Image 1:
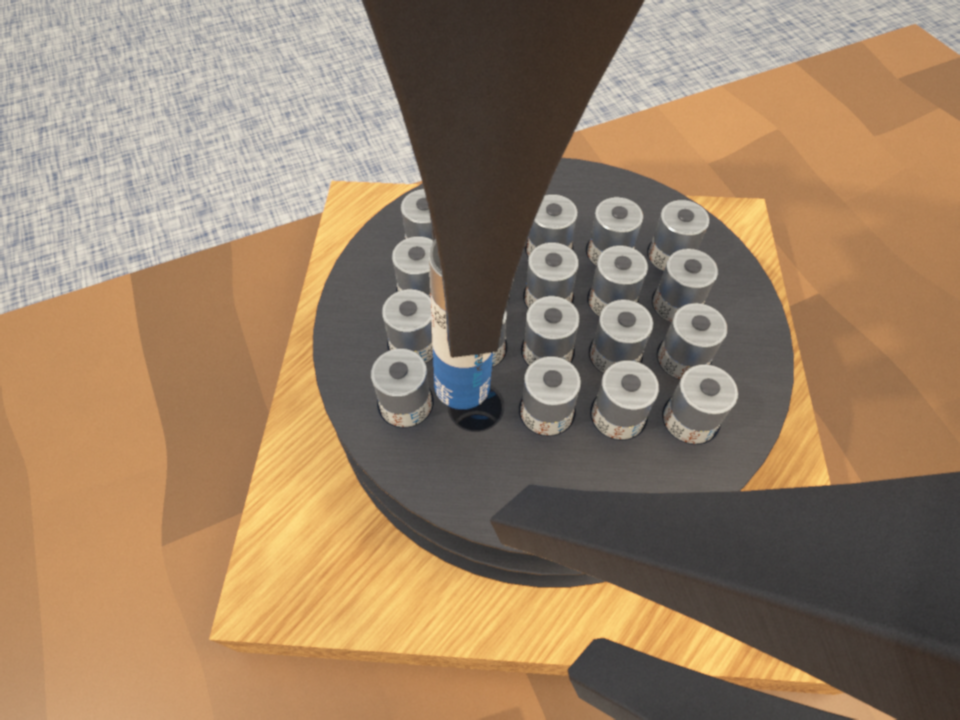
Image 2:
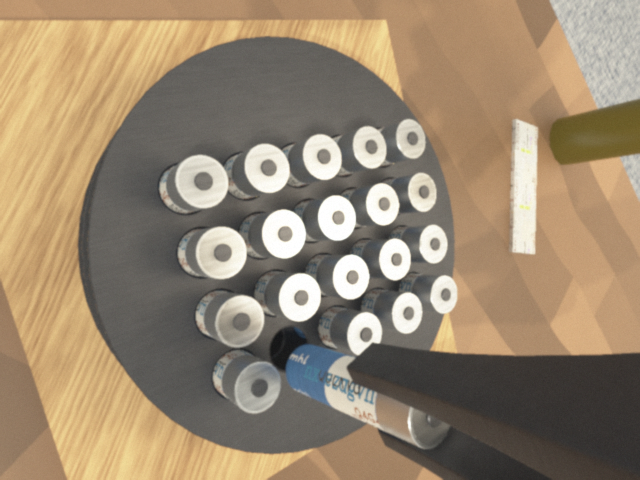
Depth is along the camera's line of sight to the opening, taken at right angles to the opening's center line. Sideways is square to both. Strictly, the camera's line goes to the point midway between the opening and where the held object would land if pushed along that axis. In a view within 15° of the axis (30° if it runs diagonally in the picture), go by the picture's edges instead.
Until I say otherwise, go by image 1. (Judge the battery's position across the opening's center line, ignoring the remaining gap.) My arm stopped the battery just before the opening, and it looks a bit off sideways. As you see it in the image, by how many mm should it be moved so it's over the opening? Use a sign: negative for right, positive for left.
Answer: -4.5 mm

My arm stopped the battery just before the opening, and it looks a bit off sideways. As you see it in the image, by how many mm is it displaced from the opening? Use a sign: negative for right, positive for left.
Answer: +4.5 mm

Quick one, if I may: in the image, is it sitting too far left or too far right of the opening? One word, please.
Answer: left

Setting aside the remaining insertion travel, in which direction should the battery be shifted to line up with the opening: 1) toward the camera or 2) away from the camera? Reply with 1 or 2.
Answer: 2

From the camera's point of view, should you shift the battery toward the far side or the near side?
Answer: The far side

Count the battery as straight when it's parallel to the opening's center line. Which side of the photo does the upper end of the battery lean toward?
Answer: The right.

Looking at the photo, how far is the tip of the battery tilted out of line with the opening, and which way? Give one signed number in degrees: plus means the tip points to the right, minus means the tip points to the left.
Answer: -2°
